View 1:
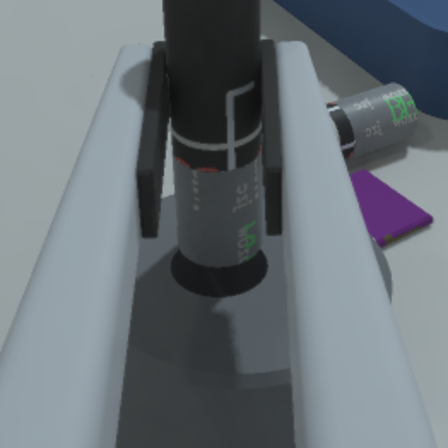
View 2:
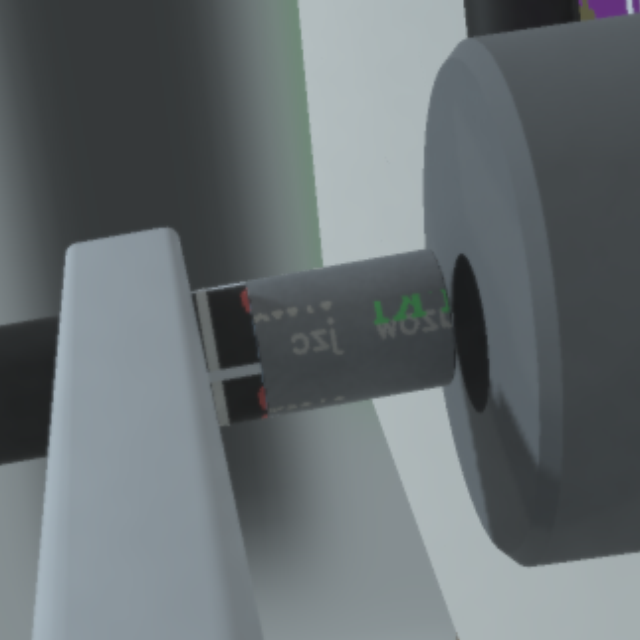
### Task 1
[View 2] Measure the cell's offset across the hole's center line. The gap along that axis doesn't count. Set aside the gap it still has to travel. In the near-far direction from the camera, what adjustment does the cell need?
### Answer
Move it nearer the camera.
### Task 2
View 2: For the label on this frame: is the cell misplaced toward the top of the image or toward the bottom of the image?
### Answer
Top
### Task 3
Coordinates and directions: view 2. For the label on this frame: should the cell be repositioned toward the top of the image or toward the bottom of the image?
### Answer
Bottom
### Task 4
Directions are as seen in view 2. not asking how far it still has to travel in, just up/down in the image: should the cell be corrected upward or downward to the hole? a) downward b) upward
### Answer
a
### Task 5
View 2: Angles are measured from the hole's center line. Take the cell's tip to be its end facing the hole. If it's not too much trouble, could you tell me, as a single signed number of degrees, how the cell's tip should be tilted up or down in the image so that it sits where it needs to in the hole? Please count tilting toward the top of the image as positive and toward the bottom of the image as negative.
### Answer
-2°
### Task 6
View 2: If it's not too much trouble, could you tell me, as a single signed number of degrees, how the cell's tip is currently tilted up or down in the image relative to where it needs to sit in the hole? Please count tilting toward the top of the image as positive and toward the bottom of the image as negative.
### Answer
+2°
